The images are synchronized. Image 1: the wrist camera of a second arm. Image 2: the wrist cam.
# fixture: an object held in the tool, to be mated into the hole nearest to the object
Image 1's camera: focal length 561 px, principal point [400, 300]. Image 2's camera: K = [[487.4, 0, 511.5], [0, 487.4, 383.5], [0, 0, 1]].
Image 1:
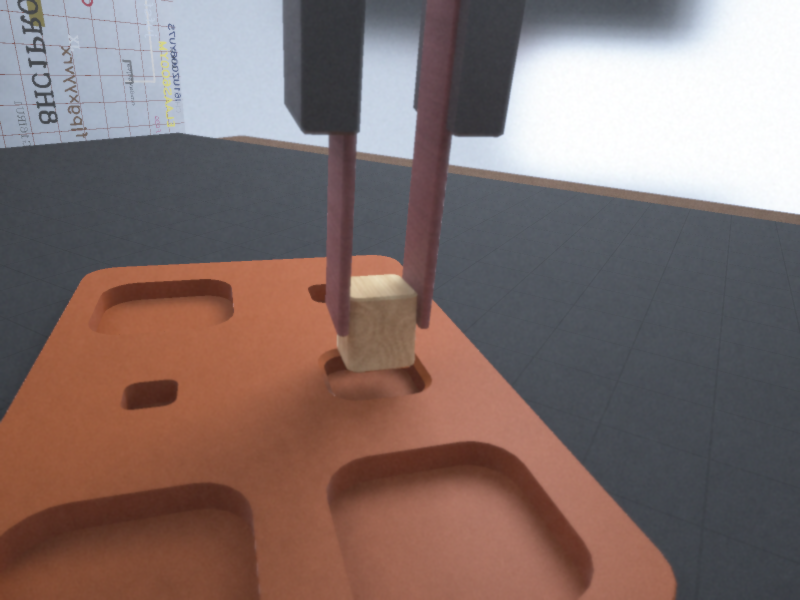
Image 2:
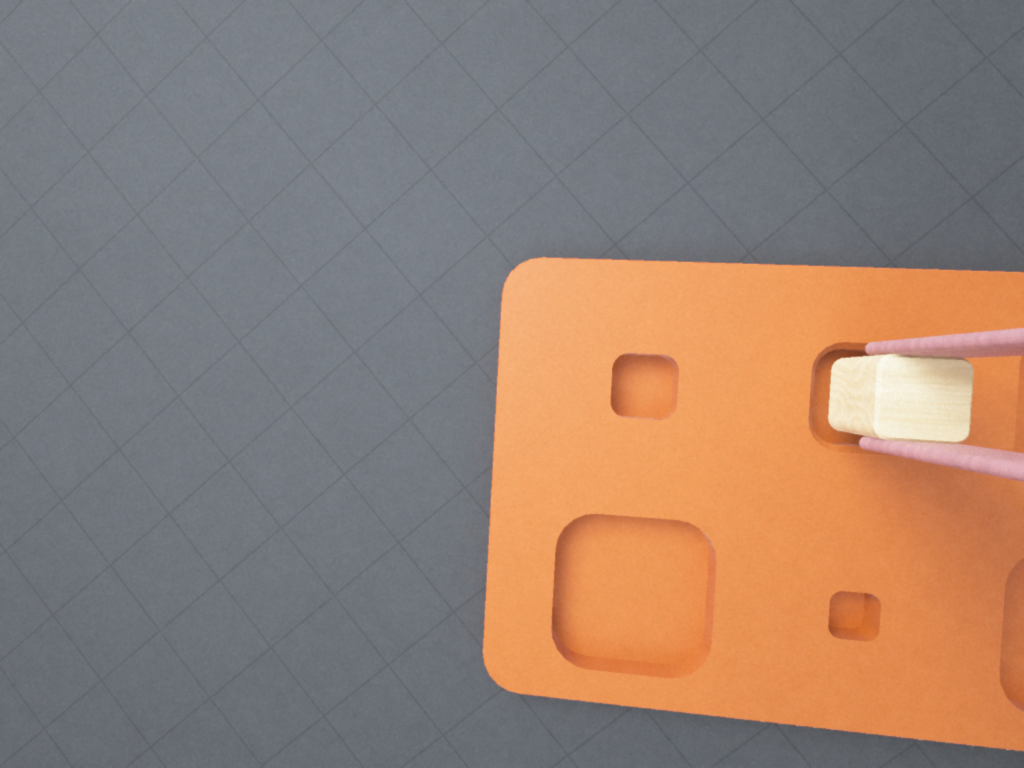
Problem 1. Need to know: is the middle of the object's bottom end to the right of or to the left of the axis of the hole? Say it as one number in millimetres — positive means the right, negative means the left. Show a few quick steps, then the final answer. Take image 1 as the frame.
Leading end at [374, 356], hole at [373, 369]
Gap along the axis ≈ 3.5 mm
Pushed straight in, it lands at [374, 365]
Its miss has a component of 0.4 px to the right
Scale that way ≈ 3.12 px/mm
Offset = 0.4 / 3.12 = 0.1 mm
Final answer: 0.1
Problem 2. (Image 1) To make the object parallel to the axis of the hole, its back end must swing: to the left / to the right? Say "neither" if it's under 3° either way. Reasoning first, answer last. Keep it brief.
Leading end at [374, 356]
20 mm back along its center line: [375, 297]
If it were straight, that would be at [376, 298]
The difference has a component of 1.0 px to the left
At about 3.26 px/mm, that's 1.0 / 3.26 = 0.3 mm
Its back end leans asin(0.3 / 20) = 1° that way, so its leading end points to the right
Final answer: neither
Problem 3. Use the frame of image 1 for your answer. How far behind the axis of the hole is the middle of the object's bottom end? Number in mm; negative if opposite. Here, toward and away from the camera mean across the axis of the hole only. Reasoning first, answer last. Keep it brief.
Image 1: leading end at [374, 356], hole at [373, 369]
Image 2: leading end at [868, 395], hole at [868, 398]
Let g be the gap along the axis, d the offset away from image 1's camera, and s the offset to the right in image 1
s ≈ 0.1 mm
In image 1 it looks 4.2 mm out along the axis: 0.87 g + 0.5 d = 4.2
In image 2 it looks 0.0 mm out along the axis: 0.51 g - 0.83 d + 0.23 s = 0.0
Solving: g = 3.6 mm, d = 2.2 mm
Final answer: 2.2
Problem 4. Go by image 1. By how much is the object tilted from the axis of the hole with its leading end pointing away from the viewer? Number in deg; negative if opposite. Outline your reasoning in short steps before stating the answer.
Leading end at [374, 356]
20 mm back along its center line: [375, 297]
If it were straight, that would be at [376, 298]
The difference has a component of 1.2 px away from the viewer
At about 1.26 px/mm, that's 1.2 / 1.26 = 1.0 mm
Its back end leans asin(1.0 / 20) = 3° that way, so its leading end points toward the viewer
Final answer: -3
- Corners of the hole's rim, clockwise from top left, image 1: [320, 352], [403, 344], [432, 388], [337, 399]
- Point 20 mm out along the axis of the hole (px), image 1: [376, 312]
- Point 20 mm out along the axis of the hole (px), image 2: [917, 401]
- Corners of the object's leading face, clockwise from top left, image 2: [833, 360], [907, 363], [903, 431], [829, 427]
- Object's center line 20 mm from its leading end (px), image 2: [914, 398]
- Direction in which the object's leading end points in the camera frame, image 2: [0.14, -0.01, 0.99]
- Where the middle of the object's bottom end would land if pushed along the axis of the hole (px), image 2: [860, 395]
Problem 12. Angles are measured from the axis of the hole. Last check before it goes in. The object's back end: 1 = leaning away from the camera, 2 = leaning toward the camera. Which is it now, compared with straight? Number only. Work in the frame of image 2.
2
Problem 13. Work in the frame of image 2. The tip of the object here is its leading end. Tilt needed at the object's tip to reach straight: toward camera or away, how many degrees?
Toward, 3°
